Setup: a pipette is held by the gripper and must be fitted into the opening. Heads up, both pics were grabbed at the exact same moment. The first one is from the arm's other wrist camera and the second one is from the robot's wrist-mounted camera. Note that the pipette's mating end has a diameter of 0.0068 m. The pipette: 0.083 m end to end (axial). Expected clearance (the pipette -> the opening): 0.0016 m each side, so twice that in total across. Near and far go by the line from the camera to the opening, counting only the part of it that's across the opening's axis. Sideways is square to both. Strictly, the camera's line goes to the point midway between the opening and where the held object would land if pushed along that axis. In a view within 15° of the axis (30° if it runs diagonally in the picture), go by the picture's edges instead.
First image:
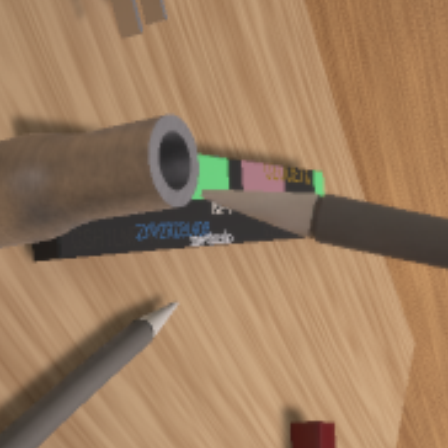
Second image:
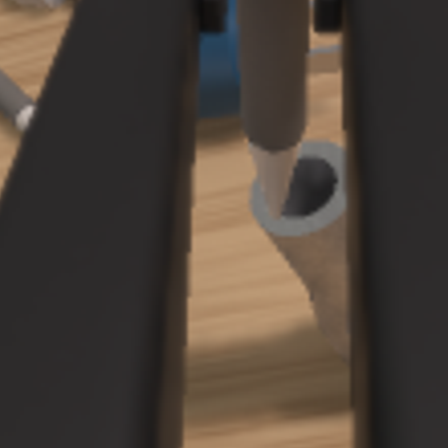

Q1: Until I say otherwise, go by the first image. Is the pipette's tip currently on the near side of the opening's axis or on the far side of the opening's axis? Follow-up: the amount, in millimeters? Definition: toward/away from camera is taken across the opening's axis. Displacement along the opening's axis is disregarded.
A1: Near side, 9.6 mm

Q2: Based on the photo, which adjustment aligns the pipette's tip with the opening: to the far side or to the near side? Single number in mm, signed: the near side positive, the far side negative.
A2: -9.6
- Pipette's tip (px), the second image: (275, 215)
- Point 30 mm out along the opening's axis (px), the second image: (215, 53)
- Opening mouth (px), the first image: (175, 160)
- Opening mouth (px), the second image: (302, 187)
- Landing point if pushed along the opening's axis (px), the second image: (304, 256)
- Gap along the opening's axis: 10.6 mm

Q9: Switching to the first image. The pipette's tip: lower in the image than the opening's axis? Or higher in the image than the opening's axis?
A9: Lower

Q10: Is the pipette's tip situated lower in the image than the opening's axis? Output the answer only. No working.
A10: Yes
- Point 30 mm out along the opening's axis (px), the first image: (335, 135)
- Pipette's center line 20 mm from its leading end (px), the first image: (326, 218)

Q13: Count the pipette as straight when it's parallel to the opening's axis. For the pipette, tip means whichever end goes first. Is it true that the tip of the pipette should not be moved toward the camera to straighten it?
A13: Yes

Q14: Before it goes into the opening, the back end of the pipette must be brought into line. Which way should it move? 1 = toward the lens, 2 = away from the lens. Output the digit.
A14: 1
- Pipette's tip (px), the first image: (202, 193)

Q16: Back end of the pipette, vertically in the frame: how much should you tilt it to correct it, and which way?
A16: 18°, up
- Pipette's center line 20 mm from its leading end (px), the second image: (274, 118)
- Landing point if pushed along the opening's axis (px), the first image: (148, 201)
